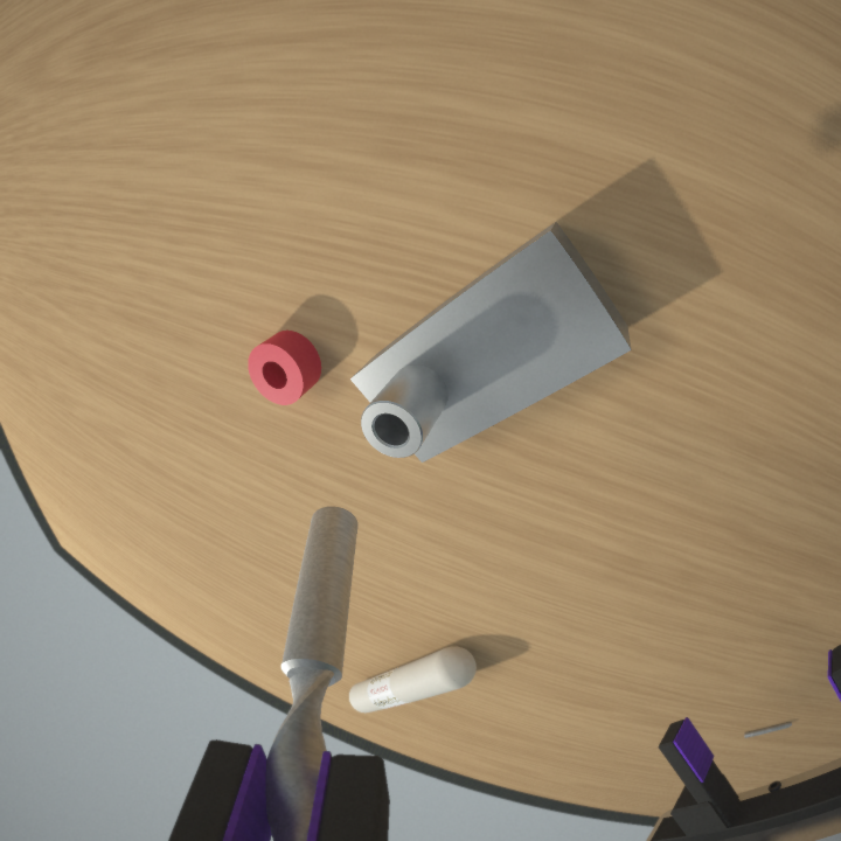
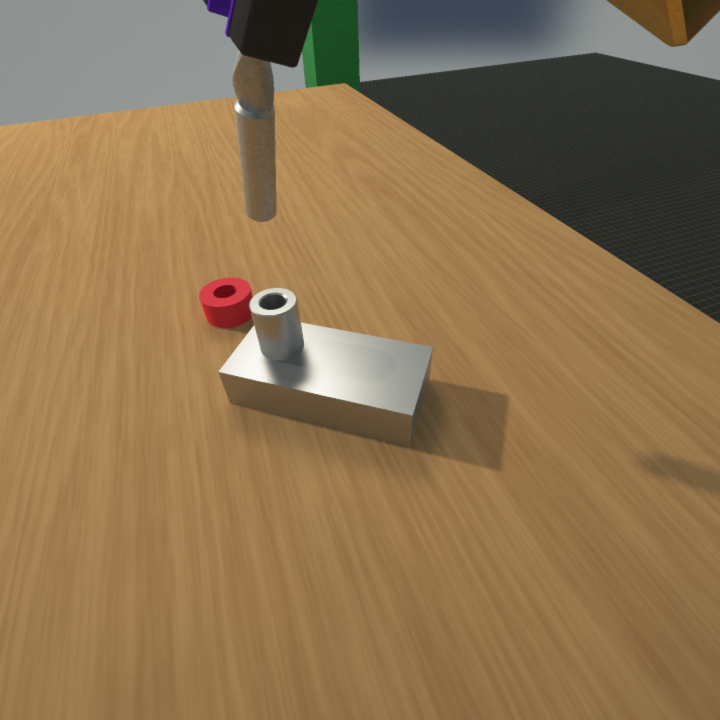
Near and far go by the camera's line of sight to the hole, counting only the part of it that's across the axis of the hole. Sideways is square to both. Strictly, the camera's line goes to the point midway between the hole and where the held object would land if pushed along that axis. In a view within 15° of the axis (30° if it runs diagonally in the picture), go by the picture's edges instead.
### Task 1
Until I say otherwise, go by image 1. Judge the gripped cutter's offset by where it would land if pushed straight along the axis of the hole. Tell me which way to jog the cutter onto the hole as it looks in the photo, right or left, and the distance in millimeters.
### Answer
Left, 2 millimeters
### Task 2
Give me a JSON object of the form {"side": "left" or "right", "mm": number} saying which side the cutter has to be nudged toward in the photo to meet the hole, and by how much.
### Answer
{"side": "left", "mm": 2}
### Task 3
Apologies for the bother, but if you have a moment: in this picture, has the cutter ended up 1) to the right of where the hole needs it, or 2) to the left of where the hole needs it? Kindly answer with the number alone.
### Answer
1
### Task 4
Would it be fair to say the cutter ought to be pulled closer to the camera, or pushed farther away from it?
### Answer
pushed
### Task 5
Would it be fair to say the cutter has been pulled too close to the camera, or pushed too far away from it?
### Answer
pulled
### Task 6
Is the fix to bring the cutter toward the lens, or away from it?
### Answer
Away from the lens, 2 mm.
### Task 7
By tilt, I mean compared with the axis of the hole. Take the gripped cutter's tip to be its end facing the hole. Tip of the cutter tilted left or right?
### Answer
Left
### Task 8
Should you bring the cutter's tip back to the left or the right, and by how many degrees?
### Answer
The right, 18°
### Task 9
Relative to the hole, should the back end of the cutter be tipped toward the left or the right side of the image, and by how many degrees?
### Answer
Toward the left side, 18 degrees
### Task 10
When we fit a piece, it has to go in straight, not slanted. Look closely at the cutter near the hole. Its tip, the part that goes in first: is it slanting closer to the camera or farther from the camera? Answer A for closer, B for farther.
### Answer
B
